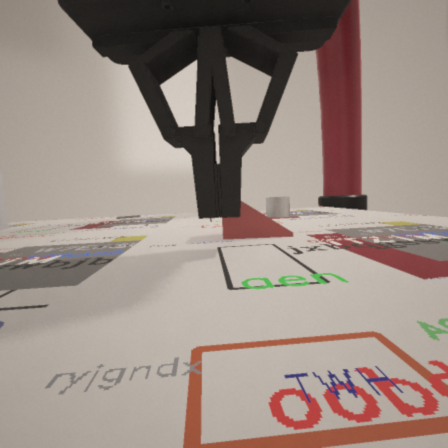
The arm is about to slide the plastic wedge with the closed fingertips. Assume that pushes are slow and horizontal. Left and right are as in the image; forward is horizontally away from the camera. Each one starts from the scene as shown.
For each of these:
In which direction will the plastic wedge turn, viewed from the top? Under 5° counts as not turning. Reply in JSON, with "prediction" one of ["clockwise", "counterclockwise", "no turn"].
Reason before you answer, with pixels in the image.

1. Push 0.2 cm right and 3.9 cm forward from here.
Center of mass: (246, 219)
Path: (220, 216) to (224, 211)
Looking along the push, its line passes 1.5 cm left of the center of mass.
Pushing on the left turns it clockwise.
Answer: {"prediction": "clockwise"}

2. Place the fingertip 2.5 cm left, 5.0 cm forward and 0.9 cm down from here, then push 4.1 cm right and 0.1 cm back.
Center of mass: (246, 219)
Path: (188, 225) to (243, 222)
The line of the push goes through the center of mass.
That leaves almost no lever to turn it.
Answer: {"prediction": "no turn"}
